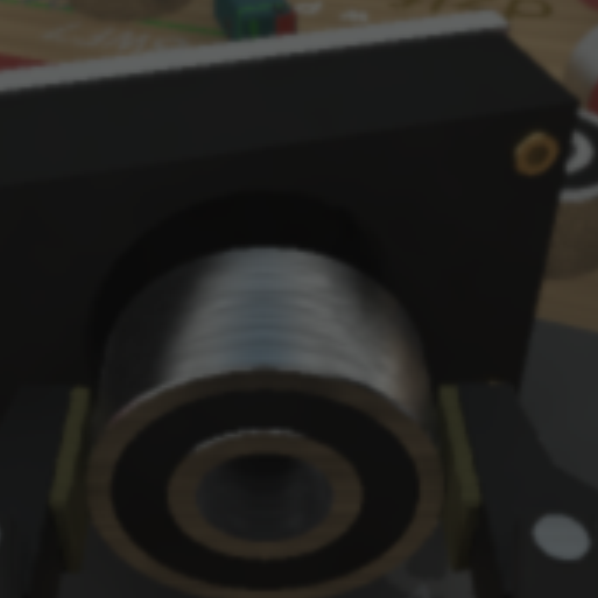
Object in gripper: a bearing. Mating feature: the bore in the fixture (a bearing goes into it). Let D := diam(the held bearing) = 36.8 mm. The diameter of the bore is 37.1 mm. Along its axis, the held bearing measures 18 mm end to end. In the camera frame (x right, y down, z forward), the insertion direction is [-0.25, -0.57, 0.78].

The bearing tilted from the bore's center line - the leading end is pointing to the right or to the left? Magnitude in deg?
14° right
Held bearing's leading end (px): (263, 375)
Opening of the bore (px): (243, 324)
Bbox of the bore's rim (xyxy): [92, 197, 385, 431]
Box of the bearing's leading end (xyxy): [104, 249, 423, 479]
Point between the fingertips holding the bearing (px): (264, 420)
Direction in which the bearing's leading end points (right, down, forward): [0.01, -0.60, 0.80]
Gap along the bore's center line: 9.4 mm
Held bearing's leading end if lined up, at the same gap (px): (263, 375)
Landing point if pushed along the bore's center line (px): (243, 324)
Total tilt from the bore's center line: 15°
